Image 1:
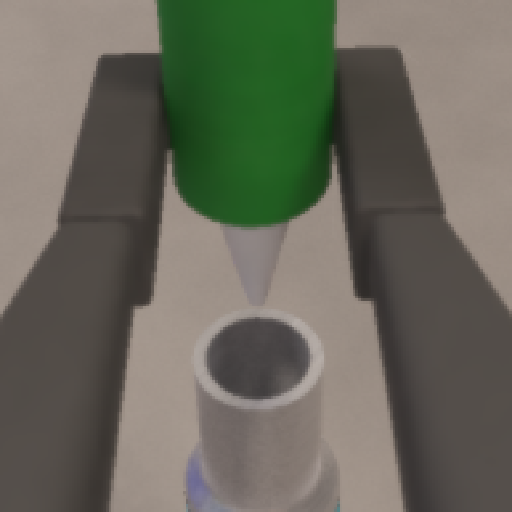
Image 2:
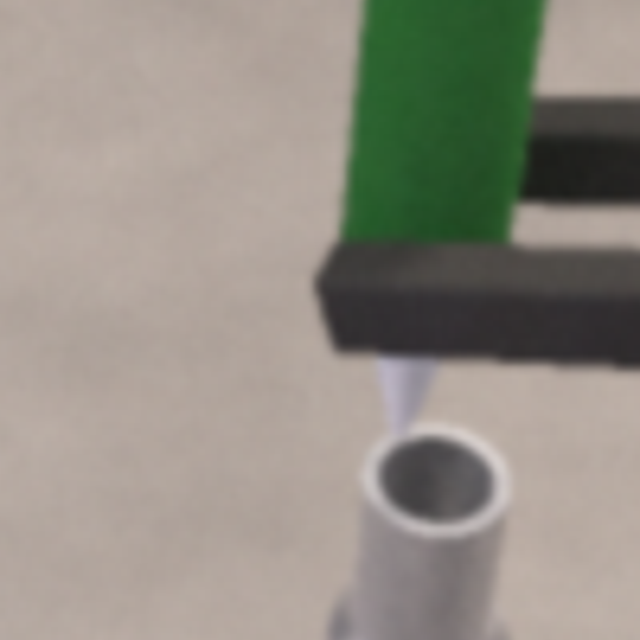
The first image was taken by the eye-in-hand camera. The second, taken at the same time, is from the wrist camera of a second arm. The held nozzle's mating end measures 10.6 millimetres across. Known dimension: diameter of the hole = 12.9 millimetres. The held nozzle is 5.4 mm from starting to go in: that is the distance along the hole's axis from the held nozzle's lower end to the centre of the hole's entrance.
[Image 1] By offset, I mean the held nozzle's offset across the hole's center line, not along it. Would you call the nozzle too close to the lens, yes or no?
No
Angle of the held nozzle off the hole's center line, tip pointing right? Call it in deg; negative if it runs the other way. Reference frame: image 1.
0
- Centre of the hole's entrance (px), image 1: (258, 357)
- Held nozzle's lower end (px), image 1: (257, 300)
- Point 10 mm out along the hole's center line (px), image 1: (256, 303)
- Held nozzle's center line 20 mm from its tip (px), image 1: (252, 183)
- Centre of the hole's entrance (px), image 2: (436, 479)
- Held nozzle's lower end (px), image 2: (400, 431)
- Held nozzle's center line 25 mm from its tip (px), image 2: (421, 261)
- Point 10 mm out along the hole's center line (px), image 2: (443, 414)
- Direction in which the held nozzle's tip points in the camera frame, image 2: [-0.03, 0.81, 0.58]
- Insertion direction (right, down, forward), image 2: [0.00, 0.82, 0.57]
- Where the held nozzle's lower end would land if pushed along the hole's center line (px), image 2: (396, 466)
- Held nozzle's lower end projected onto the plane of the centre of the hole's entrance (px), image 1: (257, 328)
